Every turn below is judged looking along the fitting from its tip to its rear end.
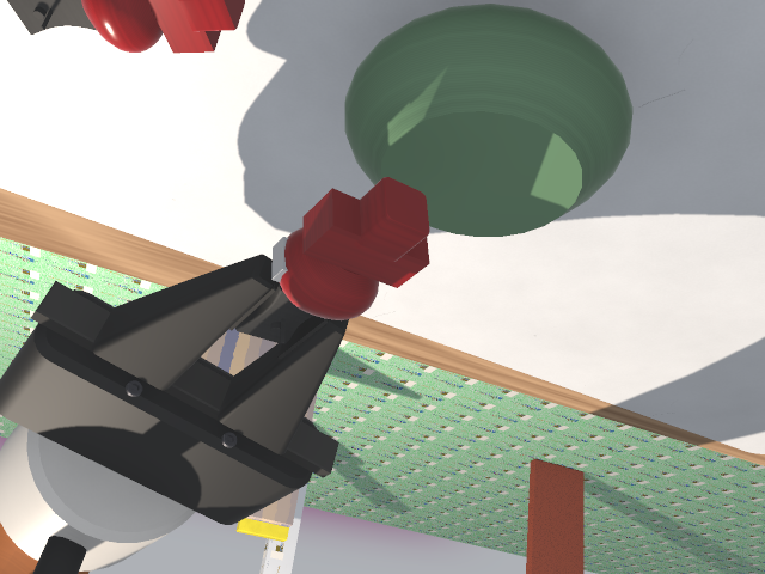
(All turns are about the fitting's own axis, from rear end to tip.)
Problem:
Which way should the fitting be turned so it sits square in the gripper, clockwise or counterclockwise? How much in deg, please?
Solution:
17° clockwise
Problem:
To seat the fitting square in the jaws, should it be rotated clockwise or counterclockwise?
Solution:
clockwise
